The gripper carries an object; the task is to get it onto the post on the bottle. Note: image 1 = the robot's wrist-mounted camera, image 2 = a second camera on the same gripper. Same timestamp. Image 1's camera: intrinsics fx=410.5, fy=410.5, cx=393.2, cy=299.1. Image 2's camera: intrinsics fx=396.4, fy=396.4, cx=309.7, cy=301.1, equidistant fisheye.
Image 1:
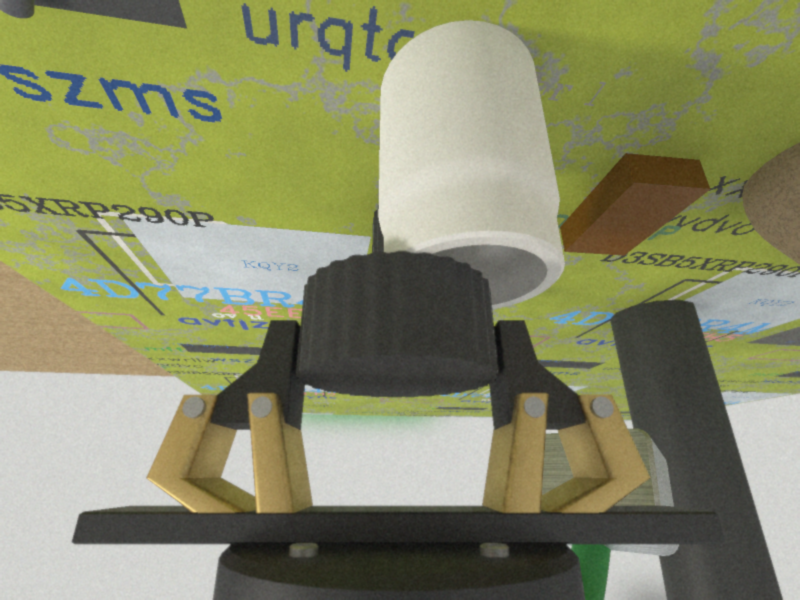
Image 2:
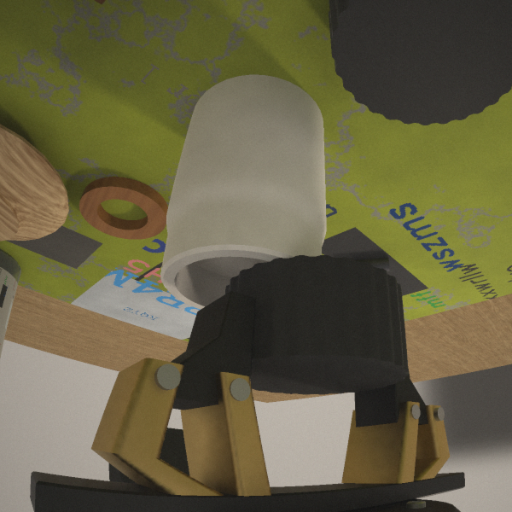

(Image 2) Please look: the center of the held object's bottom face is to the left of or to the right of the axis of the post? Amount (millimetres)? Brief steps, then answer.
Leading end at [313, 298], post at [240, 289]
Gap along the axis ≈ 0.1 mm
Pushed straight on, it lands at [313, 297]
Its miss has a component of 73.4 px right
Scale that way ≈ 3.56 px/mm
Offset = 73.4 / 3.56 = 20.6 mm
Answer: 20.6 mm right

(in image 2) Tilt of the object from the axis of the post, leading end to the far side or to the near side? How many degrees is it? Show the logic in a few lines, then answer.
If it were straight, the object would be seen about 67° from end-on
It's seen about 67° from end-on
Its back end leans 67 - 67 = 0°
Answer: 0°

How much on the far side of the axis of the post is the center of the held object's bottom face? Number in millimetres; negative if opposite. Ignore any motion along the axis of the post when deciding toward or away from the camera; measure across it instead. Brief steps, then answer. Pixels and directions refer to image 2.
Image 2: leading end at [313, 298], post at [240, 289]
Image 1: leading end at [396, 295], post at [471, 281]
Let g be the gap along the axis, d the offset away from image 2's camera, and s the offset to the right in image 2
s ≈ 20.6 mm
In image 2 it looks 0.9 mm out along the axis: 0.91 g + 0.41 d - 0.04 s = 0.9
In image 1 it looks 2.2 mm out along the axis: 0.91 g - 0.38 d + 0.18 s = 2.2
Solving: g = 0.1 mm, d = 4.1 mm
Answer: +4.1
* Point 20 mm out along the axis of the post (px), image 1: [477, 357]
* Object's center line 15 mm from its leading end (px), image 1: [397, 348]
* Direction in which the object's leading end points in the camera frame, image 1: [0.00, -0.92, 0.39]
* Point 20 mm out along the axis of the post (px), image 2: [235, 359]
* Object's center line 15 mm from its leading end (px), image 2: [313, 348]
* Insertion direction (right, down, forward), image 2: [0.00, -0.92, 0.39]
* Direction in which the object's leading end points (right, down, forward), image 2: [0.00, -0.92, 0.39]
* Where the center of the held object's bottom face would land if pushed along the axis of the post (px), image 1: [396, 295]

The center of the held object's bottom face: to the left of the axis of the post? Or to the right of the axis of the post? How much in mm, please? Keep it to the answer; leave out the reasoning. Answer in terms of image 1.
19.8 mm left

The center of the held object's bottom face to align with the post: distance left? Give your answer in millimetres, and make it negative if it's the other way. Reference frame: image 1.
-19.8
